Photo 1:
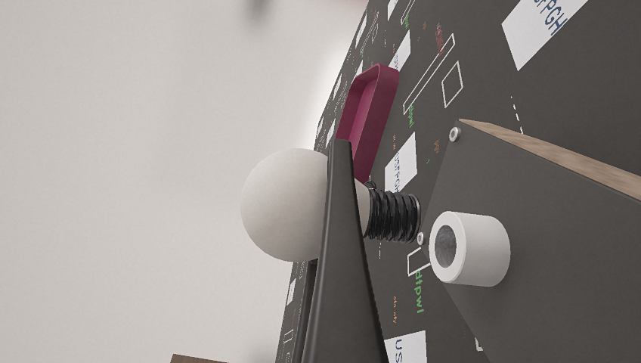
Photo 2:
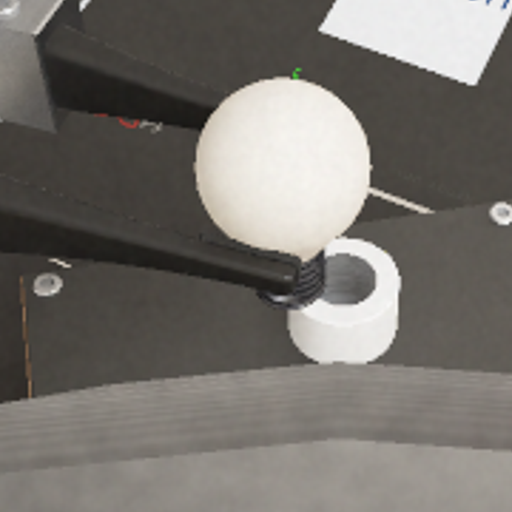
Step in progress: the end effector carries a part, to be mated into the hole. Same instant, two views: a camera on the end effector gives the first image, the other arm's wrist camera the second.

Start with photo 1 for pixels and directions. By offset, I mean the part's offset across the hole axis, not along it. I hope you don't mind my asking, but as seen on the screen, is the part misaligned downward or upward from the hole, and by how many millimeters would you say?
Upward, 7.0 mm
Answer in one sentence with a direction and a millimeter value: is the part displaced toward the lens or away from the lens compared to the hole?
It is displaced 19.4 mm toward the lens.
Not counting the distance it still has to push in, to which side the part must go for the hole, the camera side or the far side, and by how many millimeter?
To the far side, 19.4 mm.
